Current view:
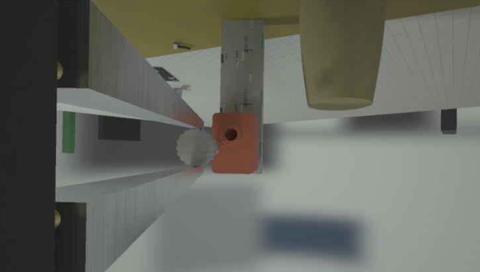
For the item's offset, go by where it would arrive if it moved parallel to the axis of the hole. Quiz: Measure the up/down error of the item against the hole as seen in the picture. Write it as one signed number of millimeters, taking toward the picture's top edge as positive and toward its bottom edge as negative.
-15.3 mm

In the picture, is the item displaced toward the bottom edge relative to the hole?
Yes

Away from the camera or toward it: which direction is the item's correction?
Toward the camera.

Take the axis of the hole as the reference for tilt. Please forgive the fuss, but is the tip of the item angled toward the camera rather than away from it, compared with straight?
No

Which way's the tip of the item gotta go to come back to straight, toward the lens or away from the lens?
Toward
